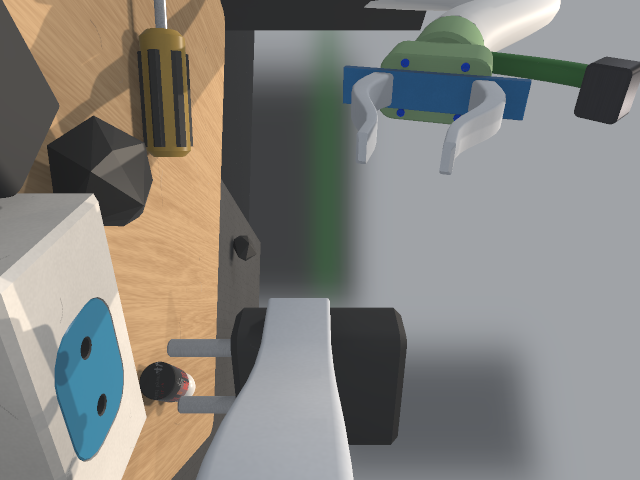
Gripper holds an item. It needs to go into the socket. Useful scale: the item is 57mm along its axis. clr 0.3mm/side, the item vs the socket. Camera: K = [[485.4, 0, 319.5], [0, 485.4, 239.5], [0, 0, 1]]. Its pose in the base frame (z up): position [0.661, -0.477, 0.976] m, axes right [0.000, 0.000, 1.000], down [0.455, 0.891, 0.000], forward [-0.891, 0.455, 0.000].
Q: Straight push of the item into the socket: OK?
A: Yes. It's lined up and straight, so push it straight in.
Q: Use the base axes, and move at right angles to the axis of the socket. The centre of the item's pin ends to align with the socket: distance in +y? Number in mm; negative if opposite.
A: 0.0
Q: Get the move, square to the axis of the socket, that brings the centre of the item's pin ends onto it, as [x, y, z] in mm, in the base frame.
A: [0.0, 0.0, 0.0]
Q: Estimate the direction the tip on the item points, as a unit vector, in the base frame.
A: [0.00, 0.00, -1.00]
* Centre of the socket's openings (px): (94, 377)
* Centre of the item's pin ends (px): (174, 377)
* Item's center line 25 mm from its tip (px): (272, 377)
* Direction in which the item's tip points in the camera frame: [-1.00, 0.00, 0.00]
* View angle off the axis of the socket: 66 deg
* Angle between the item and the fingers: 90 deg
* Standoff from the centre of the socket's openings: 20.4 mm
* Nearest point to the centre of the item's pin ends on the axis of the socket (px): (174, 377)
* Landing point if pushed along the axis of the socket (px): (94, 377)
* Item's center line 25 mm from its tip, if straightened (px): (272, 377)
